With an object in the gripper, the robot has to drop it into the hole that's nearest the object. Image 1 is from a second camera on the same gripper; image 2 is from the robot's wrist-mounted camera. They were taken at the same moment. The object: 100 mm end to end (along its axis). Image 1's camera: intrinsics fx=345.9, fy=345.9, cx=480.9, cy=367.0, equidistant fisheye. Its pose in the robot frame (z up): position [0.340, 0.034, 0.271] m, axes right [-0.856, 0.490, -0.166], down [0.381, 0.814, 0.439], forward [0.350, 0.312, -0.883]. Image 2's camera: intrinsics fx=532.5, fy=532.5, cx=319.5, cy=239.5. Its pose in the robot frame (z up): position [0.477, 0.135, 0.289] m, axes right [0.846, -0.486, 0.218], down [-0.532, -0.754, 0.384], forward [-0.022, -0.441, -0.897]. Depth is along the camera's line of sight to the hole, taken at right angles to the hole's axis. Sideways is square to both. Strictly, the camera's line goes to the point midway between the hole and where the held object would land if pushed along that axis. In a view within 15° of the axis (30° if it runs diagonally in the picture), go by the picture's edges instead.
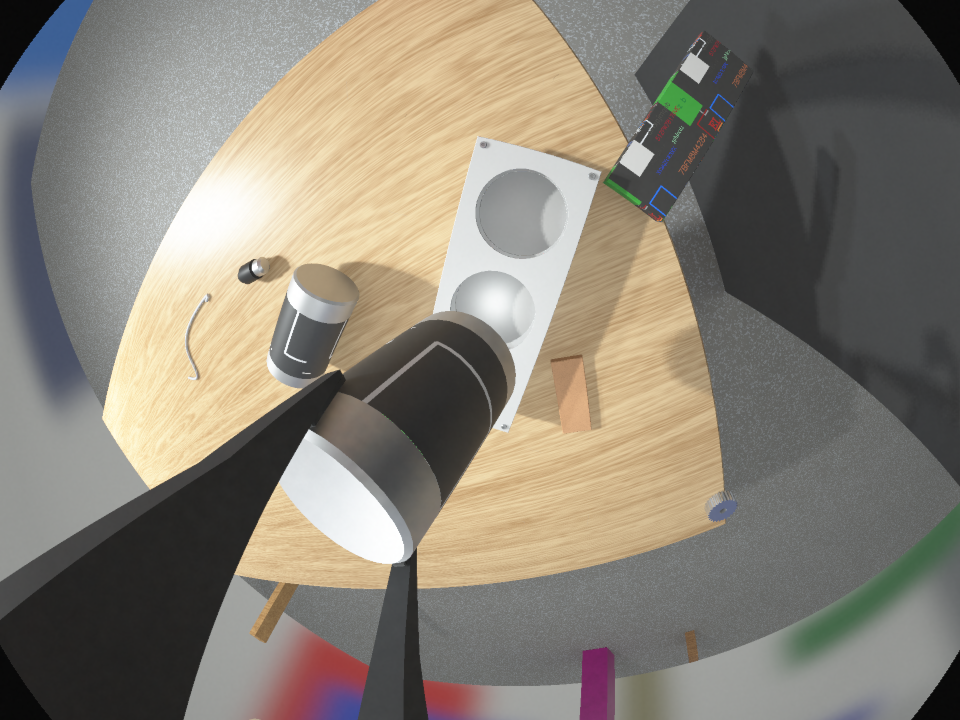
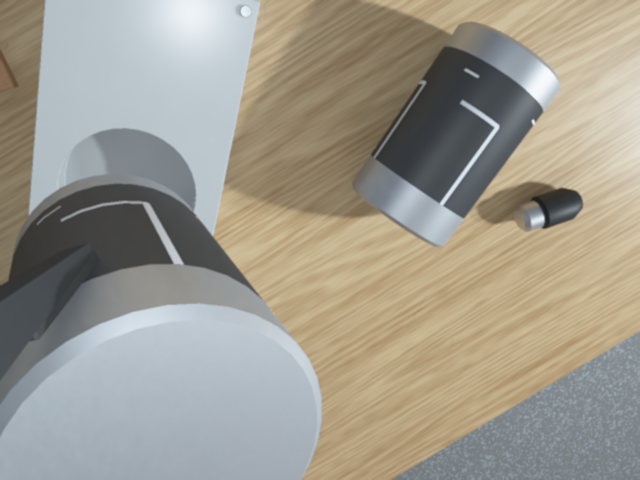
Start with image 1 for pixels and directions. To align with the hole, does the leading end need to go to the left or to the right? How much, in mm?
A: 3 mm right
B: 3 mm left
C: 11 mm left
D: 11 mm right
A
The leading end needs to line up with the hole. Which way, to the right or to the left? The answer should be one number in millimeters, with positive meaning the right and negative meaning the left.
+3
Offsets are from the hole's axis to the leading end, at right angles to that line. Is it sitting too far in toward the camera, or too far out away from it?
Too far out away from it
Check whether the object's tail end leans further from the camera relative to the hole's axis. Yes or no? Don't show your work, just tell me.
Yes
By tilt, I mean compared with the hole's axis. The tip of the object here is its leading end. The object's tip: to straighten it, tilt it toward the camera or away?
Away, by 7°.
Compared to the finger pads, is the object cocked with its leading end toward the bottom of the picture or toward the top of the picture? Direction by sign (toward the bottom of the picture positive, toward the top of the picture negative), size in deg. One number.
+3
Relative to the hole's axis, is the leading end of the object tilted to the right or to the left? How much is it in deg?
Right, 11°
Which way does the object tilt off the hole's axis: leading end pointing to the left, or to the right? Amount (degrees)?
Right, 11°
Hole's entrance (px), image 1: (492, 313)
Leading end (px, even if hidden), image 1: (460, 366)
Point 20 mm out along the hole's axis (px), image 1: (488, 321)
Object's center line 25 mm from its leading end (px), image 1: (437, 389)
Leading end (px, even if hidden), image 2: (116, 260)
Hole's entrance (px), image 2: (128, 194)
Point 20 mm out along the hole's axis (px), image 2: (124, 207)
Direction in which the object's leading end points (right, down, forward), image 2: [-0.42, -0.33, 0.85]
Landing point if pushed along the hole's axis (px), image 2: (138, 187)
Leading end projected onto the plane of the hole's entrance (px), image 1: (485, 316)
